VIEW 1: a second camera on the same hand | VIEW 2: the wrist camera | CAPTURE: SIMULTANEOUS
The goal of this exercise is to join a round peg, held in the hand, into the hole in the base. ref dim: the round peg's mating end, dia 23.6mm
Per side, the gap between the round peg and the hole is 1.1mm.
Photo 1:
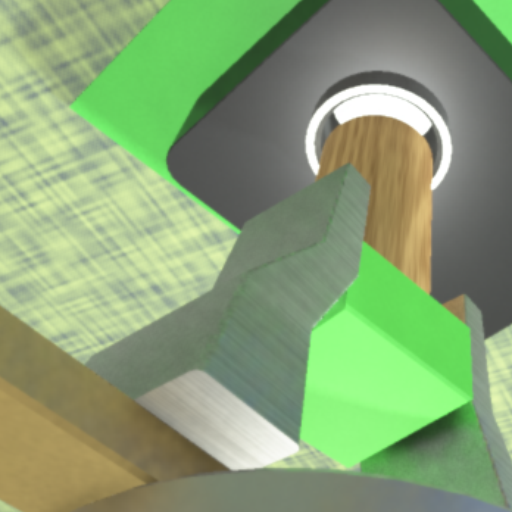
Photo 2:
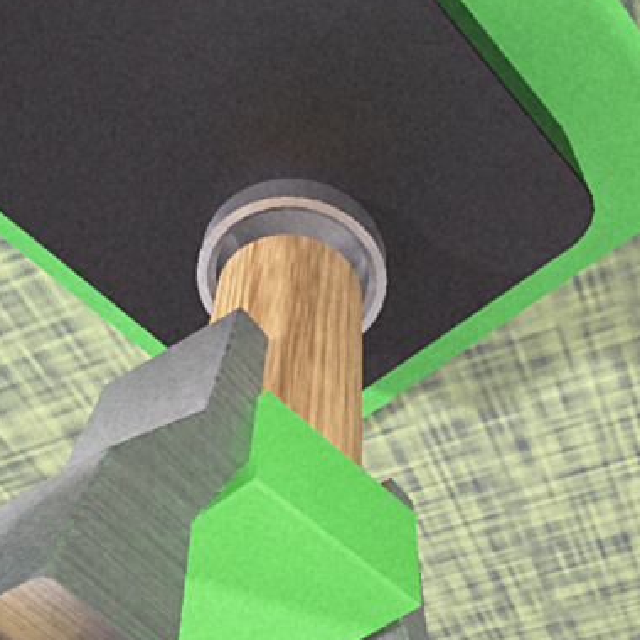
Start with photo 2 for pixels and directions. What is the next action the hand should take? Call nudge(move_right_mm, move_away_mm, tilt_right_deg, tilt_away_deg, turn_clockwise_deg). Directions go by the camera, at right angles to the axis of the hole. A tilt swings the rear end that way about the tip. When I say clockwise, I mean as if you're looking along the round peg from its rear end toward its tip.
nudge(0.0, 0.0, 0, 0, 0)
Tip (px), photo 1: (377, 162)
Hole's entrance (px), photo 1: (378, 150)
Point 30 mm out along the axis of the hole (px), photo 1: (367, 236)
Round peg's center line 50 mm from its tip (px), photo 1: (354, 335)
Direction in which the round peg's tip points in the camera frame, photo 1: [0.00, -0.59, 0.81]
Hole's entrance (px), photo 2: (291, 282)
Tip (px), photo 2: (289, 298)
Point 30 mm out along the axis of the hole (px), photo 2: (279, 394)
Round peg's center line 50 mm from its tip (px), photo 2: (264, 522)
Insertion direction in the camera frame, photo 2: [0.00, -0.59, 0.81]
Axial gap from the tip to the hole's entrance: 0.0049 m
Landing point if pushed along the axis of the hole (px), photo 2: (291, 282)
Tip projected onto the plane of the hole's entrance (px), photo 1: (378, 150)
